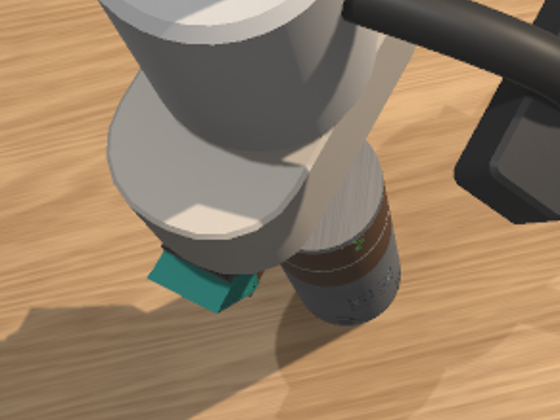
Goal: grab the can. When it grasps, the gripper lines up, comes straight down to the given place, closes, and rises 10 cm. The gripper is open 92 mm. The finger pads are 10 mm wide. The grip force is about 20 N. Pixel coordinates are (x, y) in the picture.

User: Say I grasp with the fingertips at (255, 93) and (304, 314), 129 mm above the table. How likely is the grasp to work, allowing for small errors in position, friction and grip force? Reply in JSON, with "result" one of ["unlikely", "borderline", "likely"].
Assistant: {"result": "borderline"}
